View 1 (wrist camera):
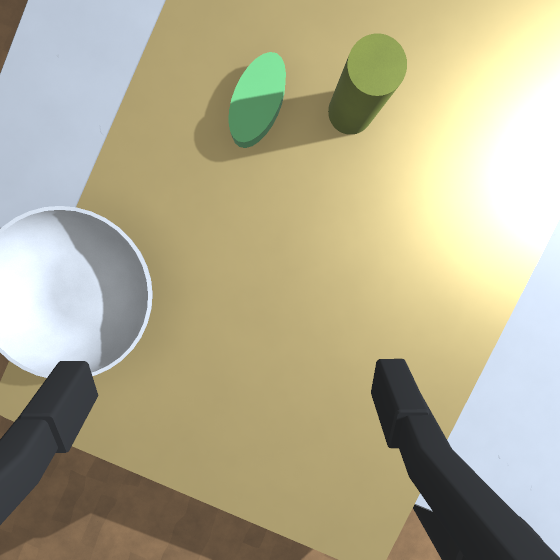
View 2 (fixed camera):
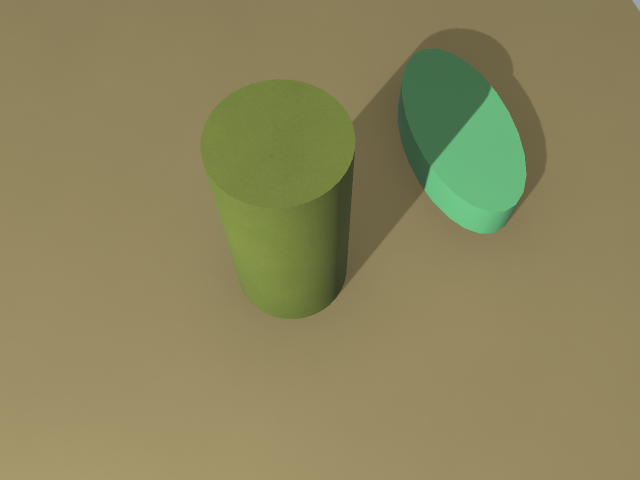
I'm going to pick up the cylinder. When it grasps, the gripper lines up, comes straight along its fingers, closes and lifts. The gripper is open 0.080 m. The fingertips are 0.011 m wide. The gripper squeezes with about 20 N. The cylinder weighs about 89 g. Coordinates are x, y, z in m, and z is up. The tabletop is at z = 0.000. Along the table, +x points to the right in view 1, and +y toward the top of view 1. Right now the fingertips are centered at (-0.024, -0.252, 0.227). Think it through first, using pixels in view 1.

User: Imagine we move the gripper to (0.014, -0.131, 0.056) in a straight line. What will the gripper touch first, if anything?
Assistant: Path of the gripper's tip: (235, 377) to (307, 136)
Height above the table: 0.227 m to 0.056 m
Nothing is in the way.
Answer: Nothing
